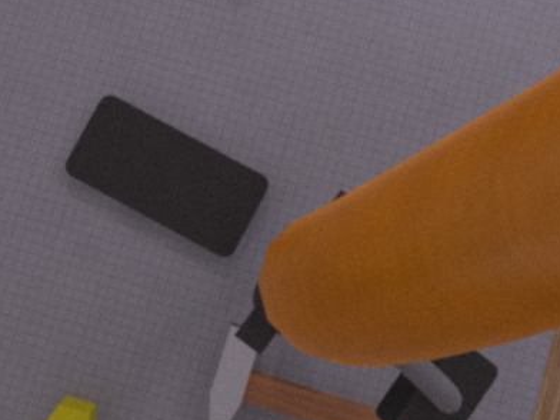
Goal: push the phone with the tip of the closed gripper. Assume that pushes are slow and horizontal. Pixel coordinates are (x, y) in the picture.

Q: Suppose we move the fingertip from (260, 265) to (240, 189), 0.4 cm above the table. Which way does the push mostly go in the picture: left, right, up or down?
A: up

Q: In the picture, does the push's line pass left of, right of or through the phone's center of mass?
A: Right of it

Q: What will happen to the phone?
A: It slides, and turns counterclockwise by about 10° (seen from above).
